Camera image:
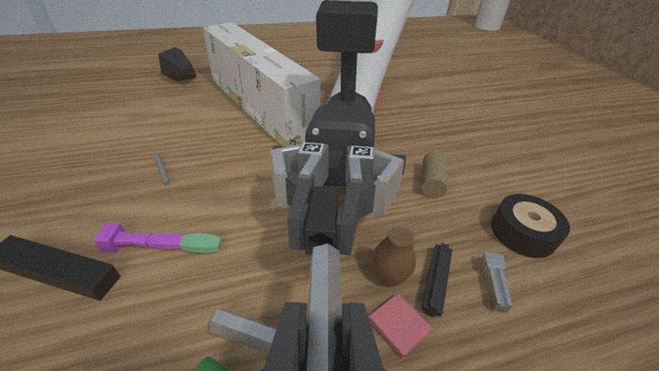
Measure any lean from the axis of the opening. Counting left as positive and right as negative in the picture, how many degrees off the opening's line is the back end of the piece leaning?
-3°

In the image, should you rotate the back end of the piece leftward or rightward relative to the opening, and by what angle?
Leftward, 3°

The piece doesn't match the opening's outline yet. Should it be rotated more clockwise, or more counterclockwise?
It should be rotated more counterclockwise.

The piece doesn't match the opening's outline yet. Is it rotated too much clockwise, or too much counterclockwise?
It's rotated too much clockwise.

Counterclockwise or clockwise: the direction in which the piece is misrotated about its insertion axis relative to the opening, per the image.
clockwise

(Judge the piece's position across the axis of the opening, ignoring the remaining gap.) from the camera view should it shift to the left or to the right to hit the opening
to the left

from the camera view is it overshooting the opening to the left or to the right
to the right

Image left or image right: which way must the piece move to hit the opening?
Image left

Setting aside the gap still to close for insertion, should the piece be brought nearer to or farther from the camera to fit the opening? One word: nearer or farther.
farther

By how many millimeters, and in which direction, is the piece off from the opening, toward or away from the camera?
3 mm toward the camera

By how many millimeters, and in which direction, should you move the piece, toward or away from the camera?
3 mm away from the camera
